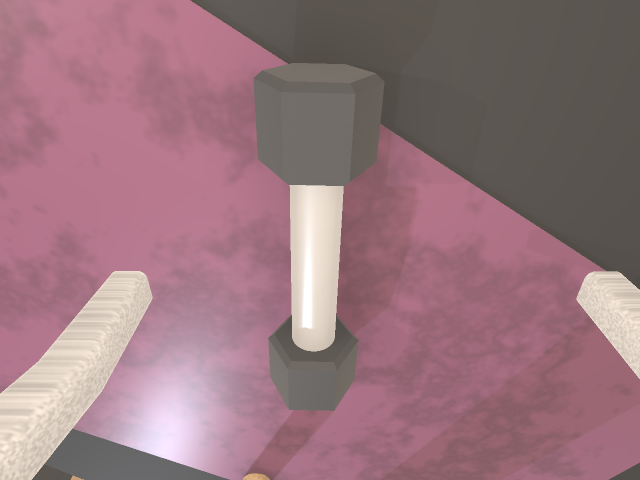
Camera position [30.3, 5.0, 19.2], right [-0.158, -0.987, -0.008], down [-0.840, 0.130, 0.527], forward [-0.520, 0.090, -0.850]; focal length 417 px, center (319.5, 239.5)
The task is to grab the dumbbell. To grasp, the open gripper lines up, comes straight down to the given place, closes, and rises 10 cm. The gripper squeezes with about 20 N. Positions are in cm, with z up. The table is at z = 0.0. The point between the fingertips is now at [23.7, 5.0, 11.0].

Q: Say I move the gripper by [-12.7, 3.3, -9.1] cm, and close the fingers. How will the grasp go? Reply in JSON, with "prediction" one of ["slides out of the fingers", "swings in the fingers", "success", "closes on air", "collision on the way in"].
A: {"prediction": "swings in the fingers"}

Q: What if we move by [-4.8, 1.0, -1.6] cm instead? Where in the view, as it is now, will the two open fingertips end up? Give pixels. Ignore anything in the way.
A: [191, 371] and [503, 372]
